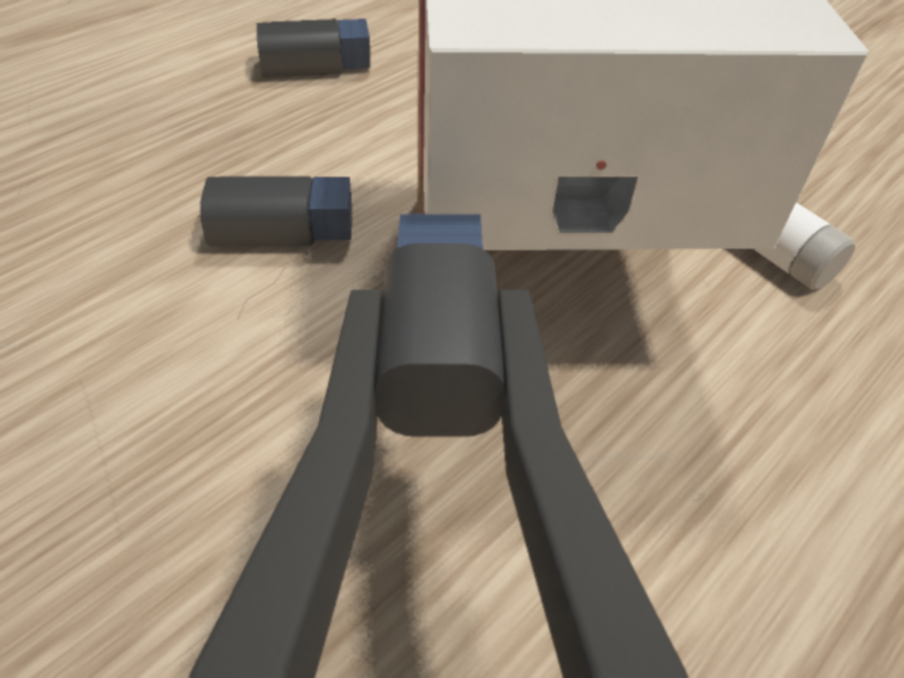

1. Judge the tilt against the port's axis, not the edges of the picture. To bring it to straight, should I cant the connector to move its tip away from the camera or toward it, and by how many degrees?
Tip toward the camera, 6°

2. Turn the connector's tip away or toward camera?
toward

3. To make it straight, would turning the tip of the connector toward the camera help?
Yes

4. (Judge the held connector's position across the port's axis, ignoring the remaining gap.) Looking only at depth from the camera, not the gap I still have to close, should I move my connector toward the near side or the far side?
Toward the far side.

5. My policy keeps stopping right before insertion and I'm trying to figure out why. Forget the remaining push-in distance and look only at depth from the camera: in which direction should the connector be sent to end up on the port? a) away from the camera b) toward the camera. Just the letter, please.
a

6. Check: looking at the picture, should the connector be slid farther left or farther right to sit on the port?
Farther right
